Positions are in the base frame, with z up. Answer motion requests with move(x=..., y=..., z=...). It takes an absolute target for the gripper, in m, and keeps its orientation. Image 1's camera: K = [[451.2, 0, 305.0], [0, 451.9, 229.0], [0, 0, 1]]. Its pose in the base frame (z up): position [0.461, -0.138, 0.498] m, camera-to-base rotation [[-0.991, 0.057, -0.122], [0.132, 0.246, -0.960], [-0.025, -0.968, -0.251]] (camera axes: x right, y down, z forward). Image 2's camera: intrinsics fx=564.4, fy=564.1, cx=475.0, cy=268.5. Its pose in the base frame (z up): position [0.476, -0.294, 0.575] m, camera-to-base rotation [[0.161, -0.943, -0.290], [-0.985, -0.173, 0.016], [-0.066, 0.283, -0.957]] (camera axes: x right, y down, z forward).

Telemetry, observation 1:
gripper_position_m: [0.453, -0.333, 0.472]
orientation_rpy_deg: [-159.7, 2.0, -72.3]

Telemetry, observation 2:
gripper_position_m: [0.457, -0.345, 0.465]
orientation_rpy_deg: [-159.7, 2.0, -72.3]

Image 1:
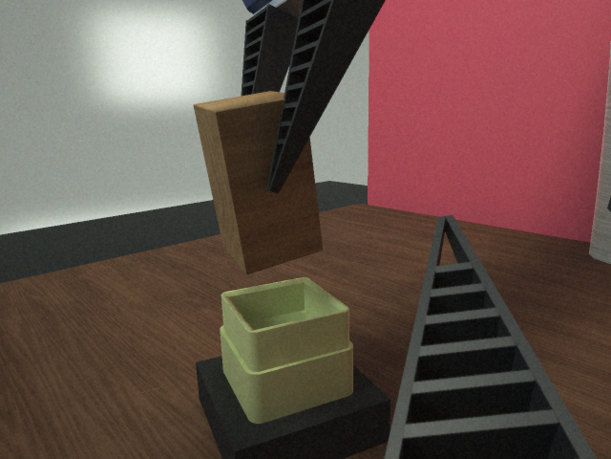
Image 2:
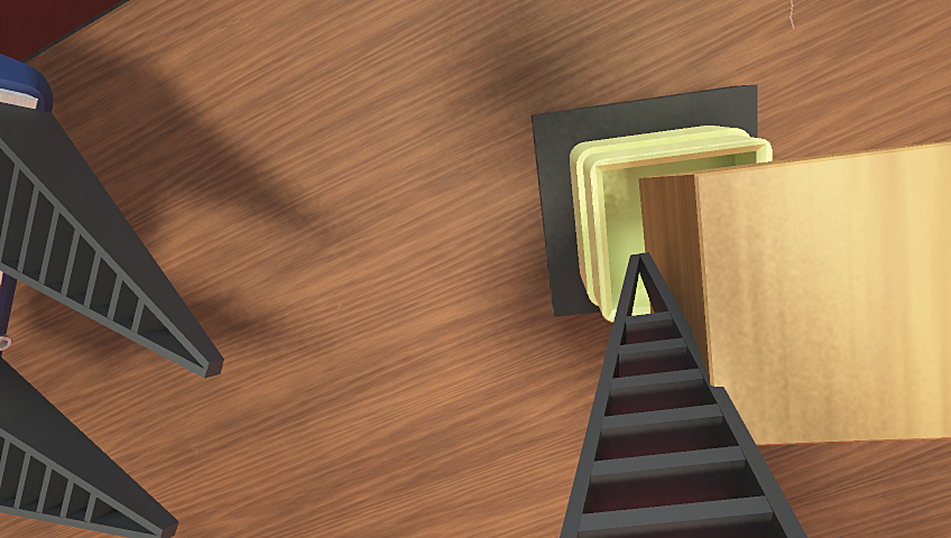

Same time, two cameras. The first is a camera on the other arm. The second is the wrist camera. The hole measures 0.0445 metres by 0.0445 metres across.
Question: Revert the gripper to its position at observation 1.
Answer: move(x=0.453, y=-0.333, z=0.472)
